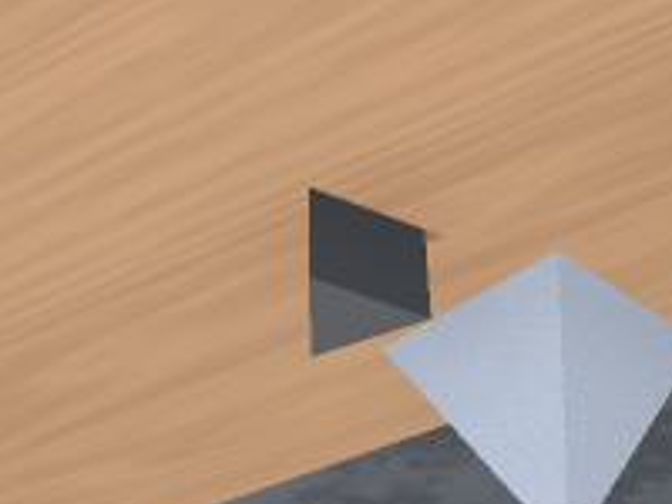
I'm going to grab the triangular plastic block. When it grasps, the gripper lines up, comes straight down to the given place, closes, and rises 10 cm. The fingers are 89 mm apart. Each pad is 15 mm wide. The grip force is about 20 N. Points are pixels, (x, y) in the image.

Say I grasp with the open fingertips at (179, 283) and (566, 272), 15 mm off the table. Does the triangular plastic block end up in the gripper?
Yes
